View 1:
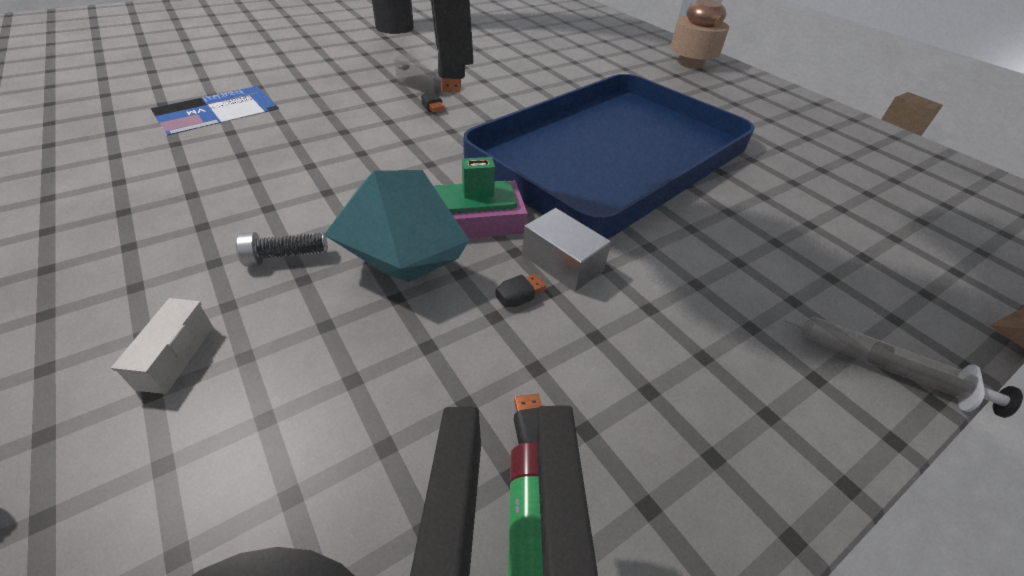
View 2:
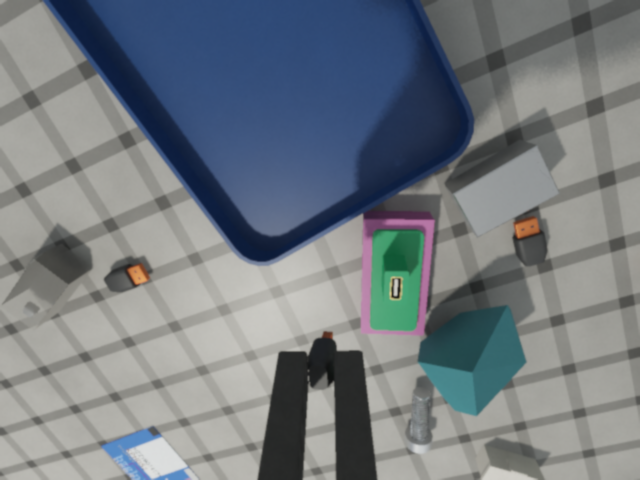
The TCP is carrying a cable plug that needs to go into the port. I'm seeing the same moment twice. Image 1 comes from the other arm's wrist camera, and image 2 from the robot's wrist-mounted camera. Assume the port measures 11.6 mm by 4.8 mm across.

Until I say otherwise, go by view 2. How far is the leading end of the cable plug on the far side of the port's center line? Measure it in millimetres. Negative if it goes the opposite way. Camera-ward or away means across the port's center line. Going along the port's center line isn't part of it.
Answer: 10.6
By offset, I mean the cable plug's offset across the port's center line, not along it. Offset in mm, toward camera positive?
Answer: -10.6 mm
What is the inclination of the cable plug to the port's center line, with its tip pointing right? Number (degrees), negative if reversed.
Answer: 4
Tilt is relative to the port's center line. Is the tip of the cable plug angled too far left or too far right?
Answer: Too far right
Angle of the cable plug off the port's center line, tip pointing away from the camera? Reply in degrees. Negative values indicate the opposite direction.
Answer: 5
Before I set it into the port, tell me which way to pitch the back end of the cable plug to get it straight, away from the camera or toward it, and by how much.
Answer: Away from the camera by 5°
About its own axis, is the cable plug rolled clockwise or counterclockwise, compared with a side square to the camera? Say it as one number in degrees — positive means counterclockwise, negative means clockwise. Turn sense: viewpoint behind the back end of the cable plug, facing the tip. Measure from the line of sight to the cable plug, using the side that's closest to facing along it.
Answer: 18
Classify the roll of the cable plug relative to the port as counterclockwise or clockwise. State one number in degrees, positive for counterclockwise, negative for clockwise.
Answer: 3
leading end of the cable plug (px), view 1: (450, 91)
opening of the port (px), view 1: (478, 162)
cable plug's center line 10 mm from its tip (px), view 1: (451, 73)
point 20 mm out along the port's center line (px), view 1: (478, 131)
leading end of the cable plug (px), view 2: (328, 342)
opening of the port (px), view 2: (396, 288)
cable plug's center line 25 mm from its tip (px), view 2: (318, 376)
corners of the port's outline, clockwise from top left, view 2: (391, 277), (401, 277), (400, 298), (390, 298)
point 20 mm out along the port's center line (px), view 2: (399, 309)
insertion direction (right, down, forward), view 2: [0.09, -0.39, 0.92]
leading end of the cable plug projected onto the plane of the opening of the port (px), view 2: (333, 307)
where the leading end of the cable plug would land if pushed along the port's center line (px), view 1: (452, 138)
